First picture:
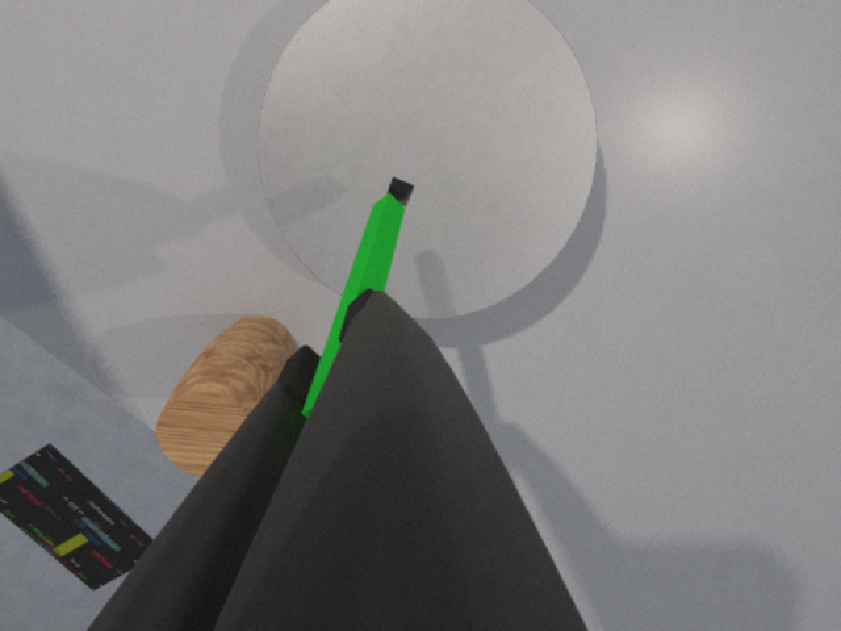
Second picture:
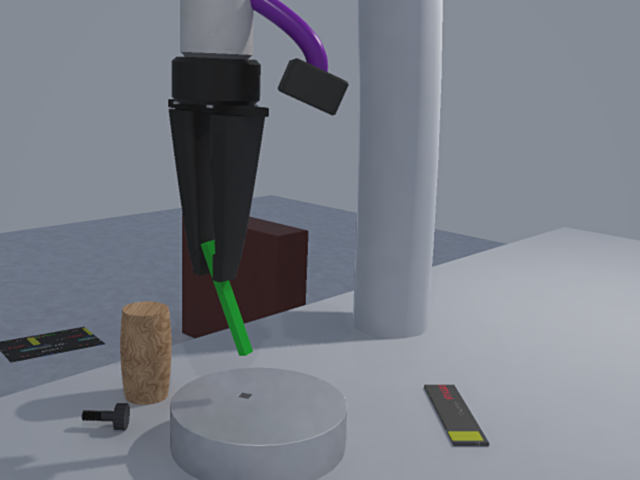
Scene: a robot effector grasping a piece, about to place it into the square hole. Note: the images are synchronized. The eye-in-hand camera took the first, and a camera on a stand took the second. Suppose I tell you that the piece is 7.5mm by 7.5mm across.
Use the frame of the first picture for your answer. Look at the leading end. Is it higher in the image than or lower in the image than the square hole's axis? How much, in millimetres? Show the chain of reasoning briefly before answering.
Leading end at [389, 206], square hole at [399, 192]
Gap along the axis ≈ 30.5 mm
Pushed straight in, it lands at [391, 191]
Its miss has a component of 0.9 px toward the top of the picture
Scale that way ≈ 2.72 px/mm
Offset = 0.9 / 2.72 = 0.3 mm
So: 0.3 mm higher

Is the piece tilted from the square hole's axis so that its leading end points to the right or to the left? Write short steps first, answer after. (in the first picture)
Leading end at [389, 206]
30 mm back along its center line: [372, 262]
If it were straight, that would be at [385, 228]
The difference has a component of 14.2 px to the left
At about 3.65 px/mm, that's 14.2 / 3.65 = 3.9 mm
Its tail end leans asin(3.9 / 30) = 7° that way, so its leading end points to the right
So: right

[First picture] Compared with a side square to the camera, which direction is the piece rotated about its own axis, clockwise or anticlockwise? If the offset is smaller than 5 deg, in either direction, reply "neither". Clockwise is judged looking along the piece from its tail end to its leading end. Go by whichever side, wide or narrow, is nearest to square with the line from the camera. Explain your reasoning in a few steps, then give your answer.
Across its leading end, its midline runs from [380, 198] to [397, 214]
Square to the camera, that would run from [377, 203] to [400, 210]
So it's rolled about 30° clockwise
So: clockwise

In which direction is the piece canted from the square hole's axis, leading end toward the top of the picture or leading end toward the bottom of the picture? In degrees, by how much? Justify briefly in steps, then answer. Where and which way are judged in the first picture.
Leading end at [389, 206]
30 mm back along its center line: [372, 262]
If it were straight, that would be at [385, 228]
The difference has a component of 35.9 px toward the bottom of the picture
At about 3.56 px/mm, that's 35.9 / 3.56 = 10.1 mm
Its tail end leans asin(10.1 / 30) = 20° that way, so its leading end points toward the top of the picture
So: 20 deg up

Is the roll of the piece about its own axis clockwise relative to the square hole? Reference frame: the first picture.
yes

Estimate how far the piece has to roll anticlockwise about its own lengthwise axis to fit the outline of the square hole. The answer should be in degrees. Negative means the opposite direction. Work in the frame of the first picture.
+25

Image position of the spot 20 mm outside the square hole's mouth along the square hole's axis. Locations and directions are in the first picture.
[398, 201]

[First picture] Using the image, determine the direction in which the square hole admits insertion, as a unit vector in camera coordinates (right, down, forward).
[-0.02, -0.37, 0.93]

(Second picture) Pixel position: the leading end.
[246, 353]

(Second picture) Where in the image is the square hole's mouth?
[244, 395]

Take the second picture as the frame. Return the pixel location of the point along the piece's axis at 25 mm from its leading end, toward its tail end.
[235, 321]

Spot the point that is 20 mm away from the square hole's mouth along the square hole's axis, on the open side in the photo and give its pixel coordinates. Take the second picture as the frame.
[245, 369]

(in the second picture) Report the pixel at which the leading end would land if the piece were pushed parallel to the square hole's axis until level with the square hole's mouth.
[245, 393]

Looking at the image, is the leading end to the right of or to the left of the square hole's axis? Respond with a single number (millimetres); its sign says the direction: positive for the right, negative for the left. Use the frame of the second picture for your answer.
+0.3
